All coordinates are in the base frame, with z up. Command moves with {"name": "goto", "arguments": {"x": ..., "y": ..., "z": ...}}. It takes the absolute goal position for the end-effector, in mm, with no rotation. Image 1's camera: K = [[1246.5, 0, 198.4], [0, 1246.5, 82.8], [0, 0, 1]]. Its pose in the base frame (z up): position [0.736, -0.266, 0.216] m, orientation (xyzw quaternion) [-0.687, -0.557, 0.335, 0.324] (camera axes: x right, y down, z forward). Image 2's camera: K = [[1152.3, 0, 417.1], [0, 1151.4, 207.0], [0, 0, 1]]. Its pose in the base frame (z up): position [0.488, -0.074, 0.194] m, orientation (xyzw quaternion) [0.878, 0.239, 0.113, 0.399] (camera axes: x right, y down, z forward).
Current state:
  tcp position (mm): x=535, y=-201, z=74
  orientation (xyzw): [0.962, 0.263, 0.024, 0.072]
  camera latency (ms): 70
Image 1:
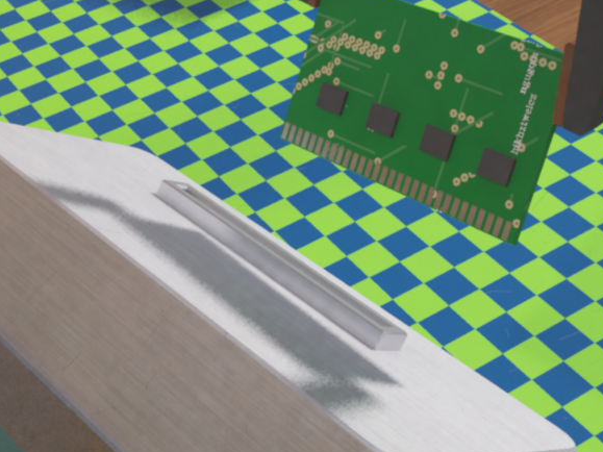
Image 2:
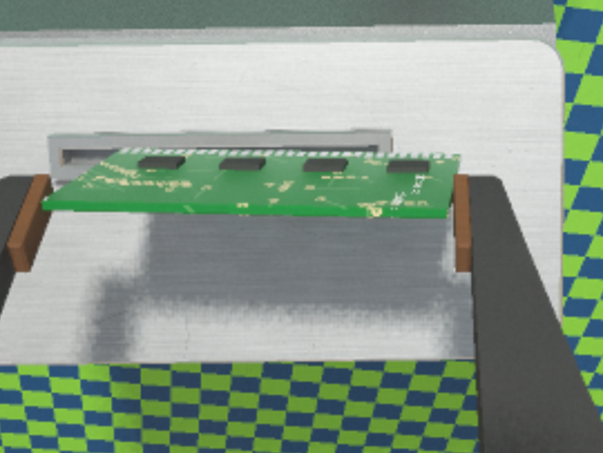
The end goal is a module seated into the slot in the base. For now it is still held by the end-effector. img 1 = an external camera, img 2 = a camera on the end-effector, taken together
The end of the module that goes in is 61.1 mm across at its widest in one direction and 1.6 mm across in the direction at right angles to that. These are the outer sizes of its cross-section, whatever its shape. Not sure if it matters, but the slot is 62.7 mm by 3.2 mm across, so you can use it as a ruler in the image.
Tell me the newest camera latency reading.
70 ms

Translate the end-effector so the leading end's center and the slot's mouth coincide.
{"name": "goto", "arguments": {"x": 530, "y": -224, "z": 58}}
